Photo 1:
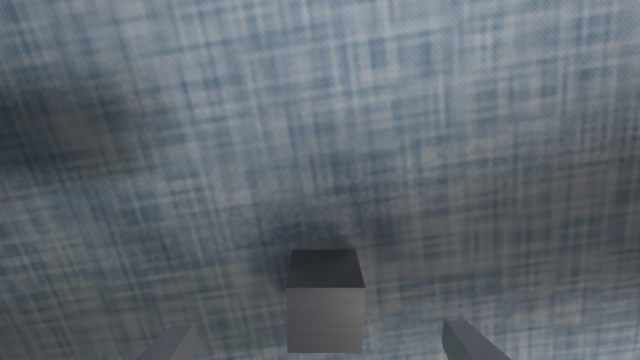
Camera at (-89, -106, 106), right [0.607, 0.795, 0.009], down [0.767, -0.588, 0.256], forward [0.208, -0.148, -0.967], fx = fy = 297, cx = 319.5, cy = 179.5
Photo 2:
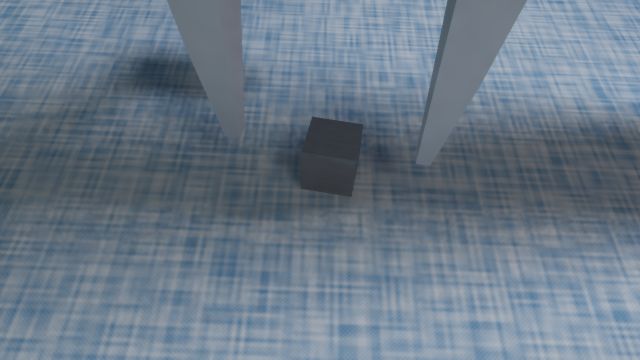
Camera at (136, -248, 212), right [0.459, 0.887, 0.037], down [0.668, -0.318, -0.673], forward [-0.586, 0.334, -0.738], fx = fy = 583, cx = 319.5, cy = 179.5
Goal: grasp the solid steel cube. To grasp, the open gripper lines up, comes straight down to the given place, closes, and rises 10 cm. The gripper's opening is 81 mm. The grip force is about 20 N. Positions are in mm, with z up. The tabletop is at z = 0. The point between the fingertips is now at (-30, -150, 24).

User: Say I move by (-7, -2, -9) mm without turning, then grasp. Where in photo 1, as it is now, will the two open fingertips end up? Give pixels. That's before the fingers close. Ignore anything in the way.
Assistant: (187, 305) and (417, 302)

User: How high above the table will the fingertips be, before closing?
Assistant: 16 mm

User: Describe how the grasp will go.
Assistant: It's held firmly, and lifts cleanly.
